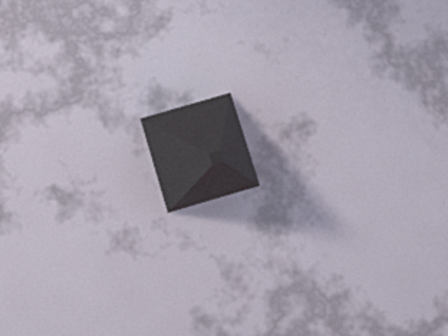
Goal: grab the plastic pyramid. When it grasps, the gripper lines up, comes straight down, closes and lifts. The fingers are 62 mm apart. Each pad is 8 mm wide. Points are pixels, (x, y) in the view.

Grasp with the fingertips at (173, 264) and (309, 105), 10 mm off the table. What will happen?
It slips out as the fingers close.
